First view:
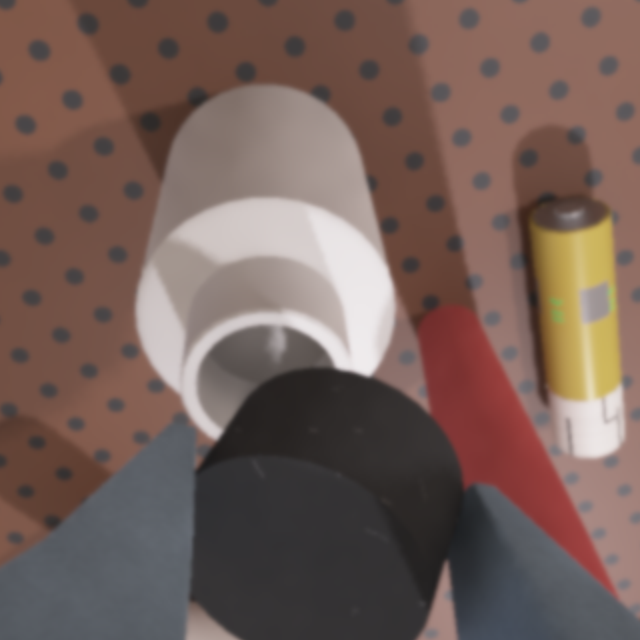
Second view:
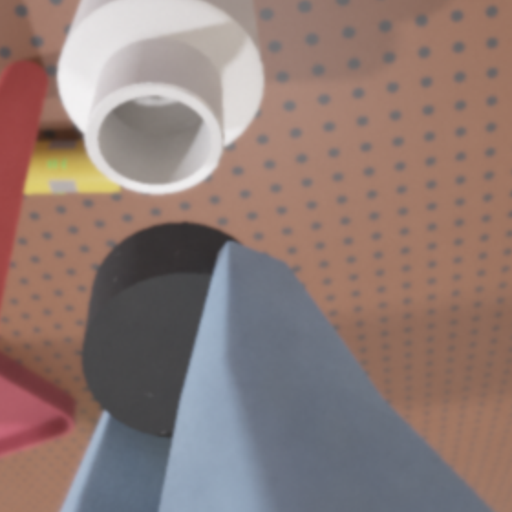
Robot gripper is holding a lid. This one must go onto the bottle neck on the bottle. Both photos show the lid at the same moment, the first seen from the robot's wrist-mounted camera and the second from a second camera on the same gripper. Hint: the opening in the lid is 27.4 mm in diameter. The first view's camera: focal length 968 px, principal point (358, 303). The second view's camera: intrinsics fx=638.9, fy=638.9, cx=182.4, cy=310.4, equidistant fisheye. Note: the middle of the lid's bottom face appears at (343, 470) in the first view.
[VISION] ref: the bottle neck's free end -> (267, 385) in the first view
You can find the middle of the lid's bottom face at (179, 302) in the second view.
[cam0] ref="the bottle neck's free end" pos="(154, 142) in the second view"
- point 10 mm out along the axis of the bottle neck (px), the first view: (268, 424)
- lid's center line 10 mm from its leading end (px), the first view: (318, 523)
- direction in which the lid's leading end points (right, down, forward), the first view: [0.28, -0.46, 0.84]
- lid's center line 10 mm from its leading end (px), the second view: (181, 334)
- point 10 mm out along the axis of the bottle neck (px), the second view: (151, 176)
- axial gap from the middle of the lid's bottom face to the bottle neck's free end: 30.1 mm
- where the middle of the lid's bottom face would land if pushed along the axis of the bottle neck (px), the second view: (183, 184)
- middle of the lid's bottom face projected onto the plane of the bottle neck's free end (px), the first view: (329, 342)
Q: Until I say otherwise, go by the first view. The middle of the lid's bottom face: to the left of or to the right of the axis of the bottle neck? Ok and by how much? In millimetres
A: 9.7 mm right
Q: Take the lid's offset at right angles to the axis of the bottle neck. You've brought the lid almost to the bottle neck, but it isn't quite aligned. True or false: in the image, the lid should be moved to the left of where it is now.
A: True
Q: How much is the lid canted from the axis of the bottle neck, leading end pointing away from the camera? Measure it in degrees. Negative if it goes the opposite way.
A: 1.1
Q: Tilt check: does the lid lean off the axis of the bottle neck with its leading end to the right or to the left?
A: right
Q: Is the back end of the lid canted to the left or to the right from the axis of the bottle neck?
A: left
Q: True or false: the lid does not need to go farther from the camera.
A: False
